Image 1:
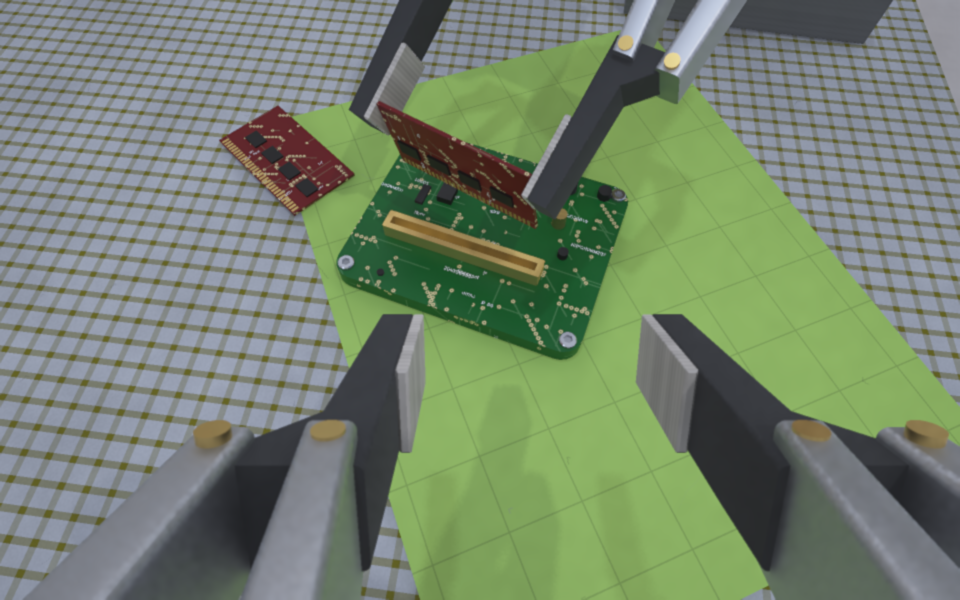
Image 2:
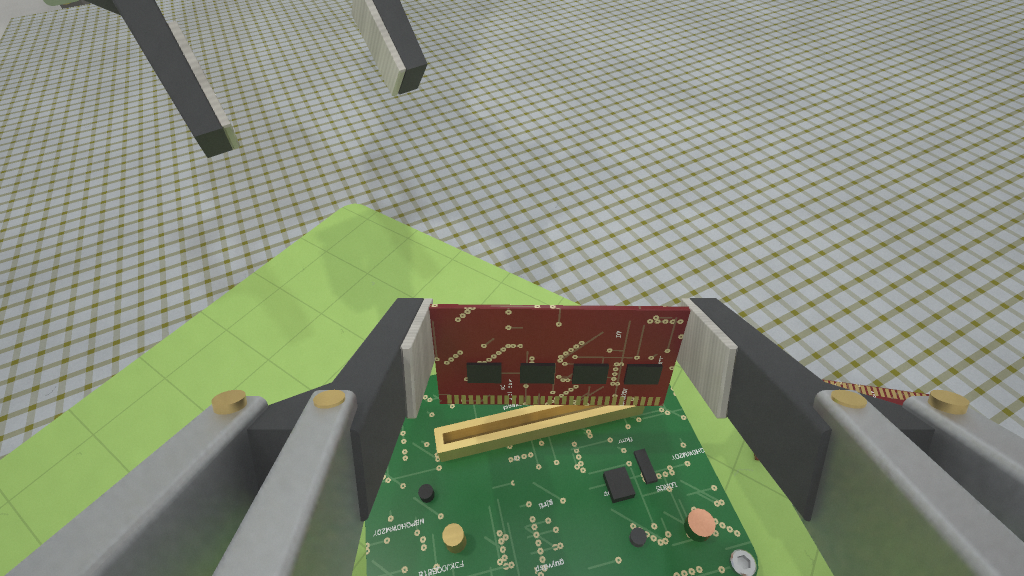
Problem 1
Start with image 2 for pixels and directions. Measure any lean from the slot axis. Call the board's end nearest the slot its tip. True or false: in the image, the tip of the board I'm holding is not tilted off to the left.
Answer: False
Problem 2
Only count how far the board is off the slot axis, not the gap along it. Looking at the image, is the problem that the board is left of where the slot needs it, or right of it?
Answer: It's right of it.
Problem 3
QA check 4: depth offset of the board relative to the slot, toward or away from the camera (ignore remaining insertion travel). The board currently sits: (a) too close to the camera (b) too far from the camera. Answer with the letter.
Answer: a
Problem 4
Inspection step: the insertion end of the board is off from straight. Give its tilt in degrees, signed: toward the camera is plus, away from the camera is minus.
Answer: 12°
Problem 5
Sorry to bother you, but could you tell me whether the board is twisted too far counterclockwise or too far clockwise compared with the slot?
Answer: Clockwise
